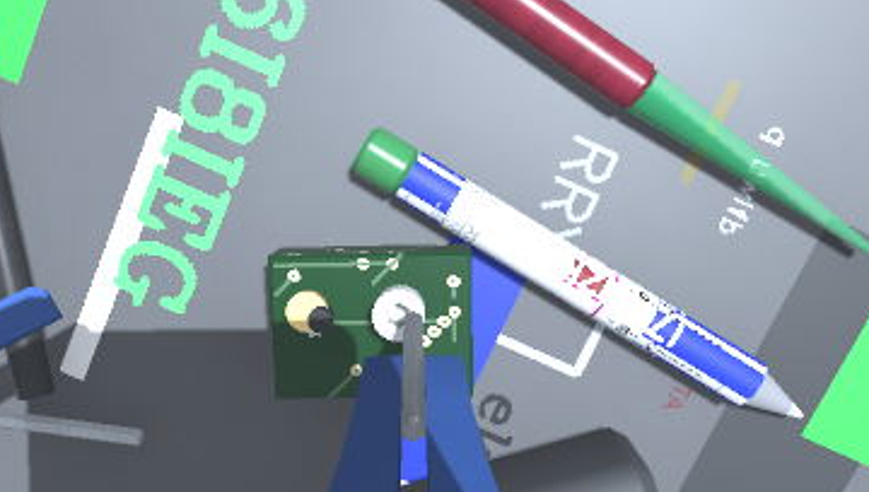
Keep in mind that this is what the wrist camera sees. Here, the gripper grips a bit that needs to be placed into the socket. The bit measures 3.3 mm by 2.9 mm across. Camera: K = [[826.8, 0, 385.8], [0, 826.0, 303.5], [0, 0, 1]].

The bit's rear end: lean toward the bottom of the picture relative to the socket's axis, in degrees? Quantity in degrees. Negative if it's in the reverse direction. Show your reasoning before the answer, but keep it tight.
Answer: Tip at (413, 320)
30 mm back along its center line: (413, 411)
If it were straight, that would be at (408, 372)
The difference has a component of 40.8 px toward the bottom of the picture
At about 8.08 px/mm, that's 40.8 / 8.08 = 5.0 mm
Its rear end leans asin(5.0 / 30) = 10° that way, so its tip points toward the top of the picture
Final answer: 10

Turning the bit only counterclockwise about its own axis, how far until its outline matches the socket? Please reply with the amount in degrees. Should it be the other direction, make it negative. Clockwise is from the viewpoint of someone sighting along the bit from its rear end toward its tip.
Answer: 1

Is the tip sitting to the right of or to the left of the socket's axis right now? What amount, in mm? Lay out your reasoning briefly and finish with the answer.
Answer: Tip at (413, 320), socket at (398, 316)
Gap along the axis ≈ 2.5 mm
Pushed straight in, it lands at (413, 317)
Its miss has a component of 15.4 px right
Scale that way ≈ 6.37 px/mm
Offset = 15.4 / 6.37 = 2.4 mm
Final answer: Right, 2.4 mm

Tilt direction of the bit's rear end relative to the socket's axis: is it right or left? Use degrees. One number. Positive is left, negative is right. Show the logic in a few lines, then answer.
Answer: Tip at (413, 320)
30 mm back along its center line: (413, 411)
If it were straight, that would be at (408, 372)
The difference has a component of 5.1 px right
At about 8.4 px/mm, that's 5.1 / 8.4 = 0.6 mm
Its rear end leans asin(0.6 / 30) = 1° that way, so its tip points left
Final answer: -1
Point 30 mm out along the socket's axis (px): (389, 365)
